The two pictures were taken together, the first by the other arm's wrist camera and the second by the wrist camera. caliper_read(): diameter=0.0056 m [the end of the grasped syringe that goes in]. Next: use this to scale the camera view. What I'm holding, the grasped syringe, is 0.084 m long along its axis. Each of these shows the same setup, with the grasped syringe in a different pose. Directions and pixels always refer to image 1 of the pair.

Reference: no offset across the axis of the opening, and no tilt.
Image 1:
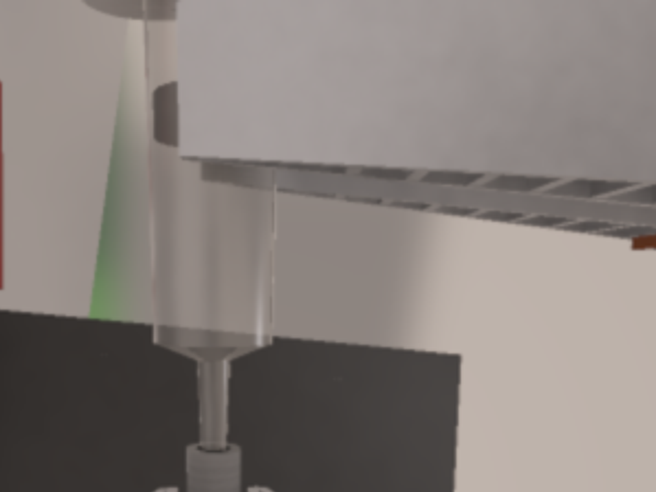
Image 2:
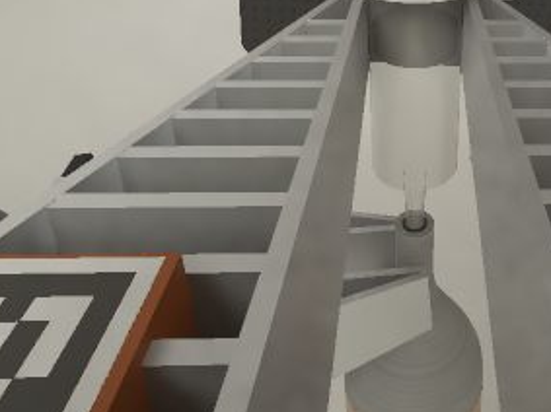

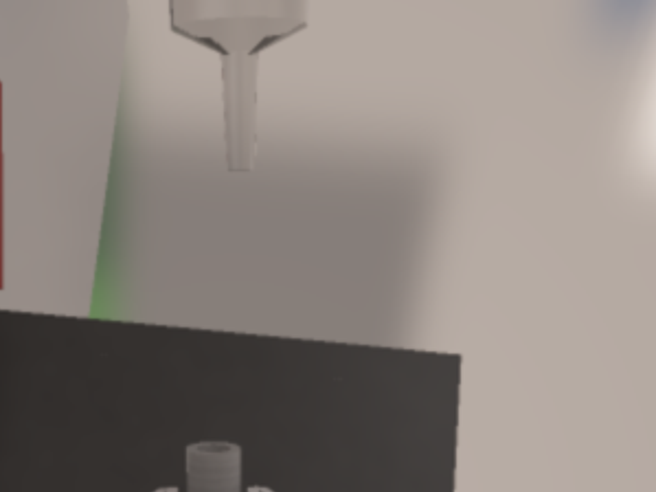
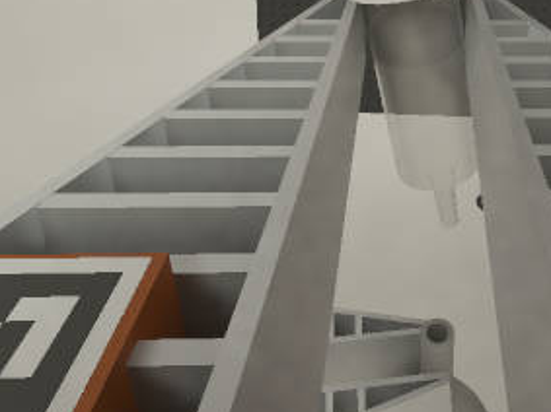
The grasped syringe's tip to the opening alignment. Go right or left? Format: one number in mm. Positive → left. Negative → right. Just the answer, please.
4.5
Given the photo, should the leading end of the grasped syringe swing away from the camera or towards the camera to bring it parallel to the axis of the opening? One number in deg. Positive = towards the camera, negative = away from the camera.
9
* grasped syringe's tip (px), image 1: (240, 169)
